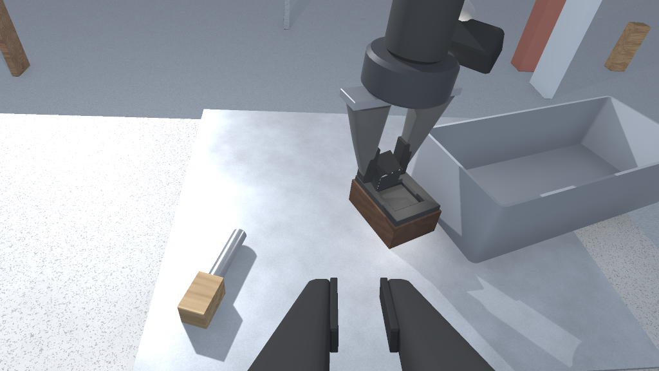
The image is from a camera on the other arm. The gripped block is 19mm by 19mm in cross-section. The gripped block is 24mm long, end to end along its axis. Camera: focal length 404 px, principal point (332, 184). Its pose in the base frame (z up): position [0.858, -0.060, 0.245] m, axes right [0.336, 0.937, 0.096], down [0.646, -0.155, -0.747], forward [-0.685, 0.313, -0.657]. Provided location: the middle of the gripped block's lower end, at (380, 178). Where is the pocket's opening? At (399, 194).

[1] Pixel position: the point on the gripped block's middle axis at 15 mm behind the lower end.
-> (383, 169)

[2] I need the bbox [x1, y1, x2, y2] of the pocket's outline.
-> [376, 180, 421, 209]

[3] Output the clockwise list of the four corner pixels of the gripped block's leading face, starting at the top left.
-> (366, 173), (385, 166), (395, 183), (376, 191)

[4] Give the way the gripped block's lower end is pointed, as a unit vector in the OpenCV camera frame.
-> [-0.05, 0.48, 0.88]

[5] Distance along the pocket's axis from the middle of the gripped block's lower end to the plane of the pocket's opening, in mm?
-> 8.1 mm

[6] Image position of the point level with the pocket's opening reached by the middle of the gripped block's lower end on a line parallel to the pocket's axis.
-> (379, 186)

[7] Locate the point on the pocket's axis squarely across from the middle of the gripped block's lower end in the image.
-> (401, 186)

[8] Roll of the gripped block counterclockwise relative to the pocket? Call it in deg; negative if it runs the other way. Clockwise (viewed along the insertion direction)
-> -2.5

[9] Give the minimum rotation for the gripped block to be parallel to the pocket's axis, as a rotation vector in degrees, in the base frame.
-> [-9, -18, 0]

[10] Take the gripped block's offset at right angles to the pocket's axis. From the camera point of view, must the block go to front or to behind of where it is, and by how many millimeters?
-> To front, 3.9 mm

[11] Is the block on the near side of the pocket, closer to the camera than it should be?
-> No

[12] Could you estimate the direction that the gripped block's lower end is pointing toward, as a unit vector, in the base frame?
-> [-0.31, 0.15, -0.94]

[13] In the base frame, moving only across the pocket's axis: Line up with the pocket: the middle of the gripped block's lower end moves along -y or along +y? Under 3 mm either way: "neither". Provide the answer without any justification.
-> +y

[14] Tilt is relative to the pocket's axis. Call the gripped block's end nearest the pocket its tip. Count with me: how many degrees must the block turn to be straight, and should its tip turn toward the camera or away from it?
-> 19.8 degrees, toward the camera.

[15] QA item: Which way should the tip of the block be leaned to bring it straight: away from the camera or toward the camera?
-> The tip should be leaned 19.8° toward the camera.

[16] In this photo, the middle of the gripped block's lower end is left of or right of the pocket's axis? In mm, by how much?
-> 17.1 mm left

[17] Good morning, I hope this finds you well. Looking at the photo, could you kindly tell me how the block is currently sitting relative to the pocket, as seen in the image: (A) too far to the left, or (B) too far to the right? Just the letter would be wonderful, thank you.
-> A

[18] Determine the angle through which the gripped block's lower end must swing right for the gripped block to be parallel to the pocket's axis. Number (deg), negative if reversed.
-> 2.8

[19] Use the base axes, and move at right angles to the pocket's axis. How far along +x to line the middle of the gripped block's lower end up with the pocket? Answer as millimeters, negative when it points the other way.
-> 13.0
